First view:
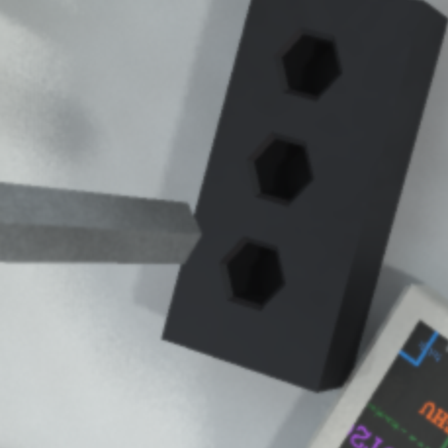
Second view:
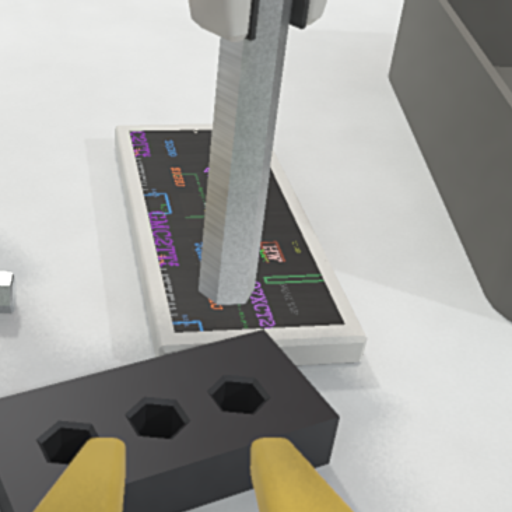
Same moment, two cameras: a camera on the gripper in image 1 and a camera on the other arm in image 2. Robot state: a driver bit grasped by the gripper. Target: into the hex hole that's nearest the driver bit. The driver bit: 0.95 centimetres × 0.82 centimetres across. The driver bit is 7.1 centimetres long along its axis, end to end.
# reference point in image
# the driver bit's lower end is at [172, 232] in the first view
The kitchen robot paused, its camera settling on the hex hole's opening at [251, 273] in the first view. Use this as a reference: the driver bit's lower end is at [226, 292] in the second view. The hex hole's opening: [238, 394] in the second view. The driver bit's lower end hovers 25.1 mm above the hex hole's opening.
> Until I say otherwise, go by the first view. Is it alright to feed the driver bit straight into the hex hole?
Not yet. Twist the driver bit 12.4 degrees clockwise, as seen from its tail end. Shift the driver bit 0.0053 m down in the image and 0.0009 m away from the camera. Then slide it straight in.
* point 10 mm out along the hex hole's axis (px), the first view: [220, 272]
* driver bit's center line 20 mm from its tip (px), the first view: [82, 227]
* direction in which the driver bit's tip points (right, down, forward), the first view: [0.28, 0.02, 0.96]
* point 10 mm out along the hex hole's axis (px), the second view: [244, 353]
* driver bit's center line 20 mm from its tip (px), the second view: [237, 185]
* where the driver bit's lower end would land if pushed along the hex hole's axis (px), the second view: [214, 402]
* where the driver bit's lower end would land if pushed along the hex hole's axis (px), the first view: [258, 239]

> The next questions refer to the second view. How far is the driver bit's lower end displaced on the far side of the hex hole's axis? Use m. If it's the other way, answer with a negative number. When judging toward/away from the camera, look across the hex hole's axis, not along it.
-0.0032

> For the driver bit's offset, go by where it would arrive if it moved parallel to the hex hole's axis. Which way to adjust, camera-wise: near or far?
Far.

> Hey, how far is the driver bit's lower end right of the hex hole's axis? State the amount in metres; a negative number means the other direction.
-0.0043

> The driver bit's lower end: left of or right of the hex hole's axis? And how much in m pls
0.0043 m left
